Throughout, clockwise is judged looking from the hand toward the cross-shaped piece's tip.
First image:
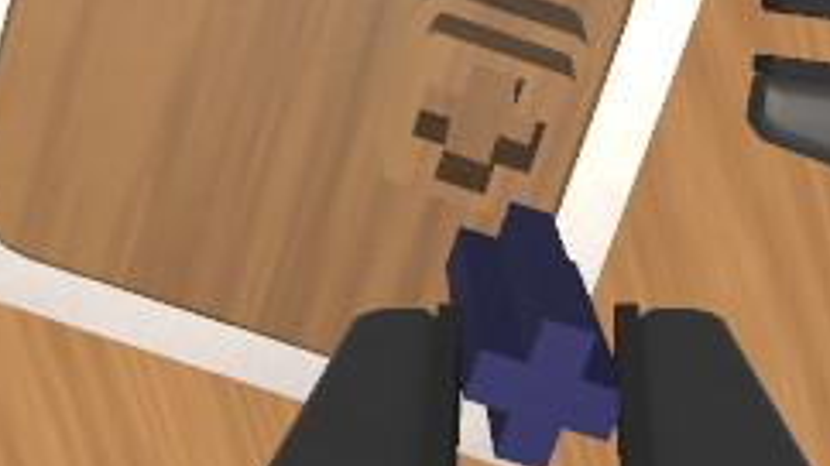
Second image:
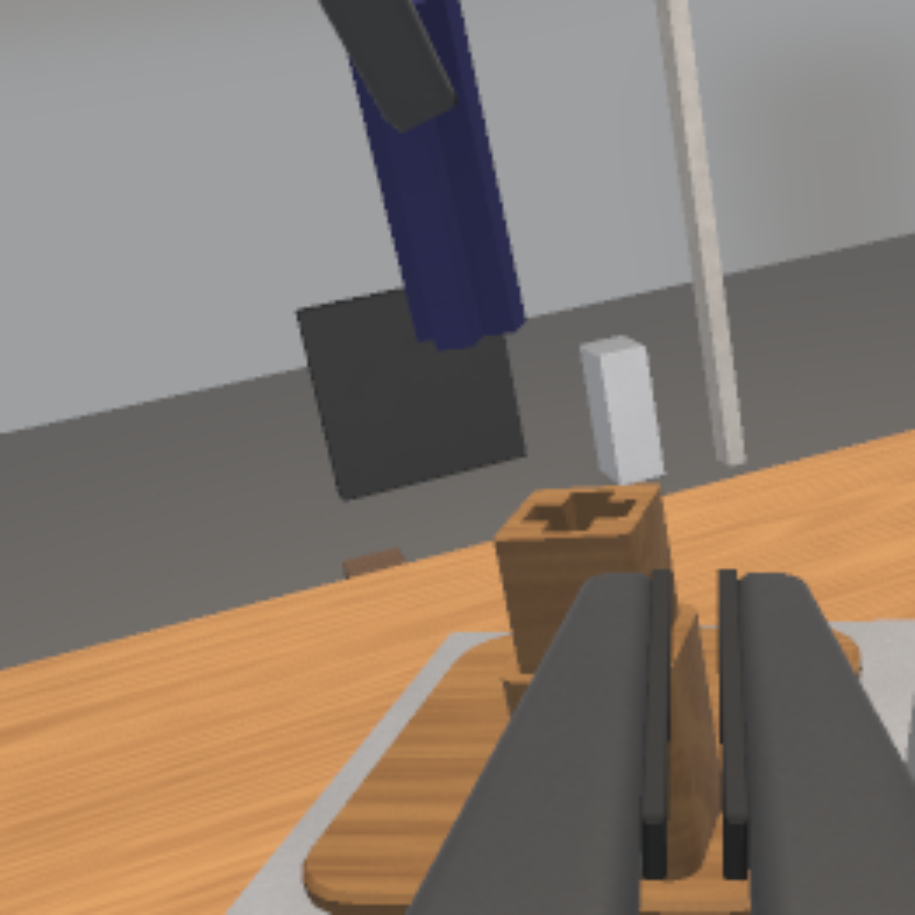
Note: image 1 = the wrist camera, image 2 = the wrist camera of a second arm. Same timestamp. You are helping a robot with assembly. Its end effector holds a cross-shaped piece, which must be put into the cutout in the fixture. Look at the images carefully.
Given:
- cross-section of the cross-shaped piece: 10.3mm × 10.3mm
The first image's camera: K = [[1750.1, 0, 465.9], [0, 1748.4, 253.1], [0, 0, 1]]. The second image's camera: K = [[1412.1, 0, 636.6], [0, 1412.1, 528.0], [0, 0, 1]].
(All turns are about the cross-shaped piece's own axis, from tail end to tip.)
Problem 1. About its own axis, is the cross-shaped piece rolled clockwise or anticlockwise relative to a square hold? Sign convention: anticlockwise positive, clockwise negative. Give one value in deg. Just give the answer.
-19.2
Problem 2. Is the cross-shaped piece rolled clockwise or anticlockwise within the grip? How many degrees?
Clockwise, 19.2 deg
